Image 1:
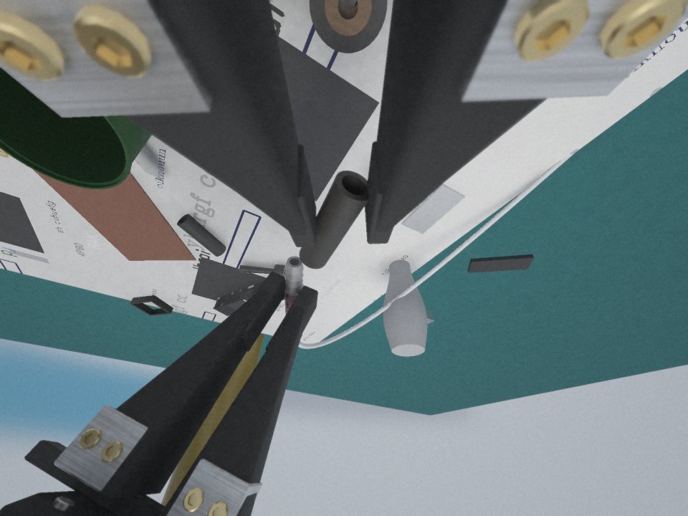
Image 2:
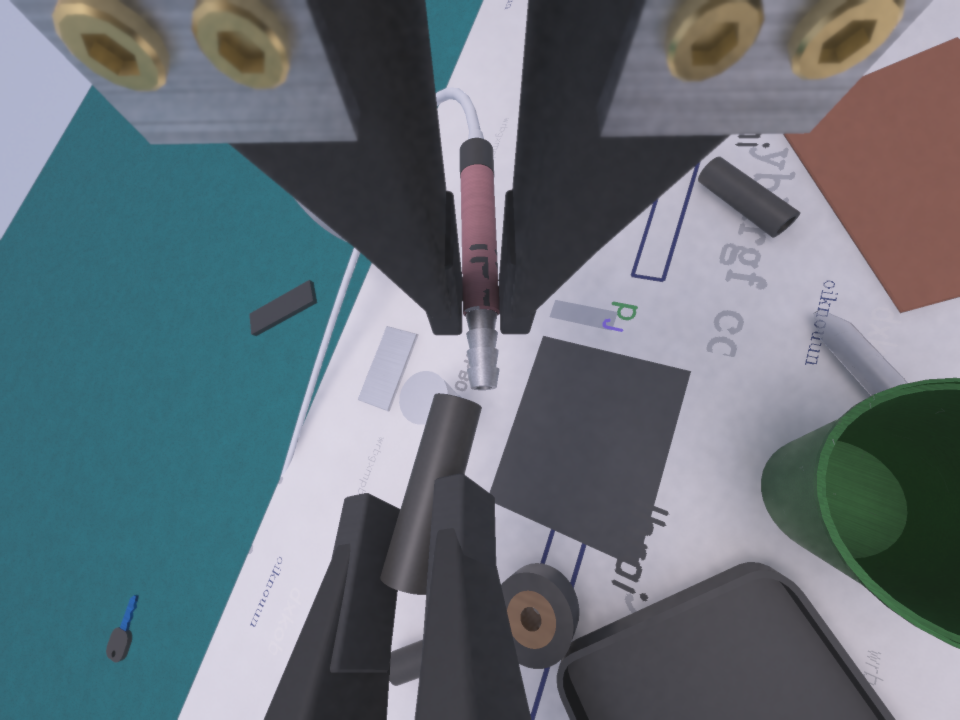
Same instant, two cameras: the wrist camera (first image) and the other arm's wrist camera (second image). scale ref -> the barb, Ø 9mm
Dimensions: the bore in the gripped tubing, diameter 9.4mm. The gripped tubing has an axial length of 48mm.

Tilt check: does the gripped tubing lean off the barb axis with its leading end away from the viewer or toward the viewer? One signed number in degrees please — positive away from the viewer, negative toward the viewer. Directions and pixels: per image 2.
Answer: 0
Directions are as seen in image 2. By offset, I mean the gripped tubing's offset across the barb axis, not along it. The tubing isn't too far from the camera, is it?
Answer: Yes, it is.
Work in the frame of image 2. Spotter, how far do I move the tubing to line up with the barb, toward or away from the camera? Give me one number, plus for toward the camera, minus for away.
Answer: +6 mm
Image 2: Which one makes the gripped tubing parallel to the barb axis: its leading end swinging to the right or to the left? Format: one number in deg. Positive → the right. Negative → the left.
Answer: -16
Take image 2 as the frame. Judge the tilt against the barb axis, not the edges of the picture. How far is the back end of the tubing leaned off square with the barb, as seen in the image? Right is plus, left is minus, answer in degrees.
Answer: -16°
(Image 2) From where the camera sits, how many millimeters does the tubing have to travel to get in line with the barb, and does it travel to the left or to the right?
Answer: 7 mm, to the right
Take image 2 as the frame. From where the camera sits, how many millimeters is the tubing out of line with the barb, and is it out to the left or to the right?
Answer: 7 mm, to the left
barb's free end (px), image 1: (294, 261)
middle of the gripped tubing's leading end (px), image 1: (313, 256)
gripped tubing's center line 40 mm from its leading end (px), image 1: (345, 200)
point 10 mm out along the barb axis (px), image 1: (294, 247)
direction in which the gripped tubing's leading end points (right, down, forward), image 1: [-0.38, 0.51, 0.77]
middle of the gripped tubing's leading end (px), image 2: (458, 400)
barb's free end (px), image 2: (483, 387)
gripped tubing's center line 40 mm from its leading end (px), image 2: (416, 550)
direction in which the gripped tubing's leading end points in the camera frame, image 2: [0.25, -0.93, 0.26]
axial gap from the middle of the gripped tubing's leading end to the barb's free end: 2 mm
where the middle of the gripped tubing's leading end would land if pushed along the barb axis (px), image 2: (458, 392)
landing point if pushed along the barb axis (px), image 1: (313, 259)
